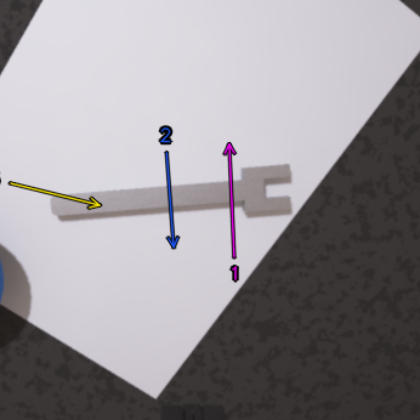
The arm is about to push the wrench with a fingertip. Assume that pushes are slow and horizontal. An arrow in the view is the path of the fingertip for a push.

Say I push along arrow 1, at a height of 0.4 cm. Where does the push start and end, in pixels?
From (234, 257) to (229, 143)

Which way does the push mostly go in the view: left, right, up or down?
up

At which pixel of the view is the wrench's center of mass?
(180, 195)

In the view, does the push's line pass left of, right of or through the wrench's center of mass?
Right of it

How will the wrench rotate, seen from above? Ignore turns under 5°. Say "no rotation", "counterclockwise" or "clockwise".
counterclockwise
